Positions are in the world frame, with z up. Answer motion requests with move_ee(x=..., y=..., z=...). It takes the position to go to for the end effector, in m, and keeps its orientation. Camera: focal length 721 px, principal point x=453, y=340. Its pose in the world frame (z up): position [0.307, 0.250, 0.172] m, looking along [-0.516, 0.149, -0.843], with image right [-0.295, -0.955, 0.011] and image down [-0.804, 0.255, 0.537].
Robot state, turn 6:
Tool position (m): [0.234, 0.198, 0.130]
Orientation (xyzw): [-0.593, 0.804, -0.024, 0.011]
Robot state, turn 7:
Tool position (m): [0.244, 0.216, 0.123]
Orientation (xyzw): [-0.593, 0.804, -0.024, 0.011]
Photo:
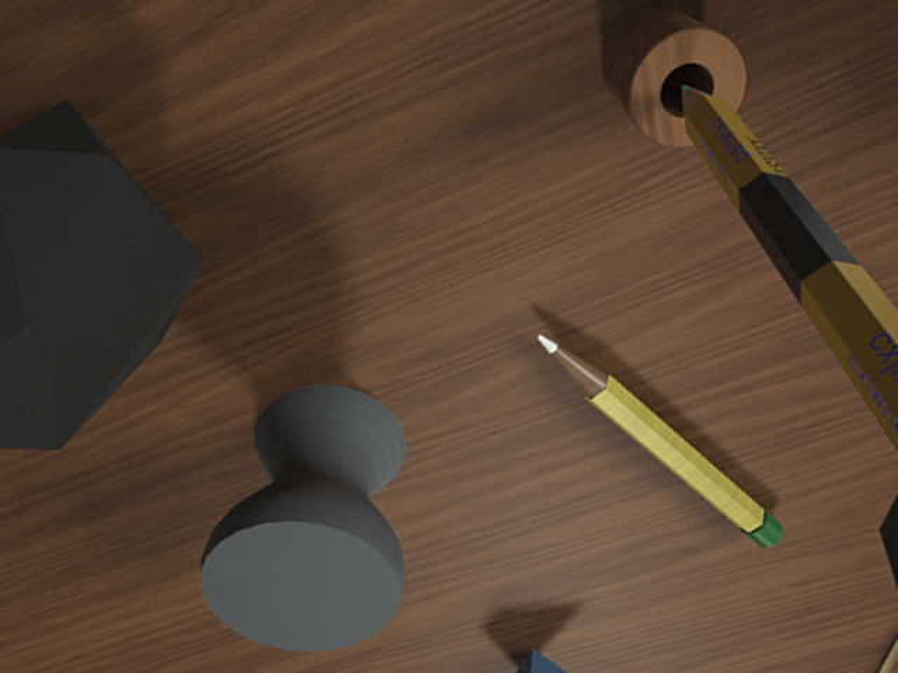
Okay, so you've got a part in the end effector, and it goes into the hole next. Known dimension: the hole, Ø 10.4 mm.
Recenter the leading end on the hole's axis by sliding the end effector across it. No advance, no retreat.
move_ee(x=0.243, y=0.215, z=0.123)
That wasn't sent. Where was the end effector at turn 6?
[0.234, 0.198, 0.130]
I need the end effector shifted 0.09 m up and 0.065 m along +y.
move_ee(x=0.244, y=0.281, z=0.213)
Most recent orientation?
[-0.593, 0.804, -0.024, 0.011]
